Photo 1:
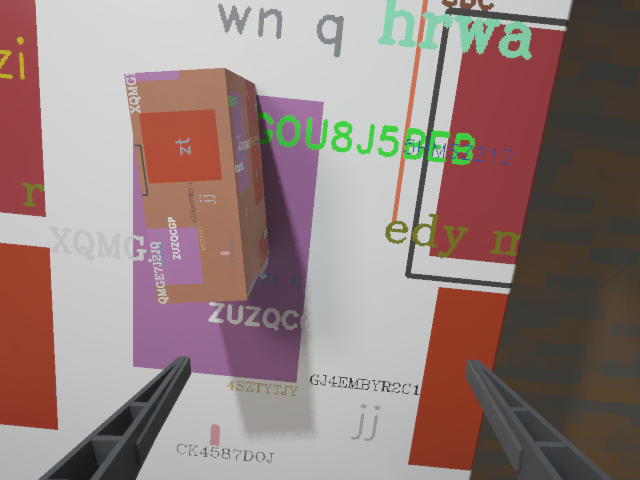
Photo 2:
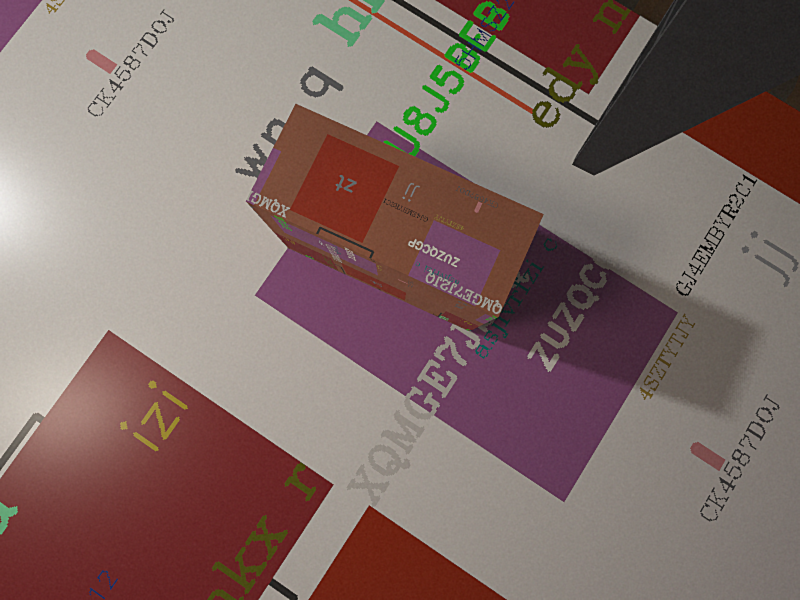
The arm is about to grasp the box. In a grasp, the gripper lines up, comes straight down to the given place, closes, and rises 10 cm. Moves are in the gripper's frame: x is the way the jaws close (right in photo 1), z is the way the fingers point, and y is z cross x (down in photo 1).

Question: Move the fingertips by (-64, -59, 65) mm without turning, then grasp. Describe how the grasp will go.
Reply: The fingers miss it, and close on air.

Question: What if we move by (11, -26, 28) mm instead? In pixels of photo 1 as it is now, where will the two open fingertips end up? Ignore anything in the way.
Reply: (235, 265) and (478, 267)

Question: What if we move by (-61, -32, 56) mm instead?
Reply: (85, 233) and (294, 234)
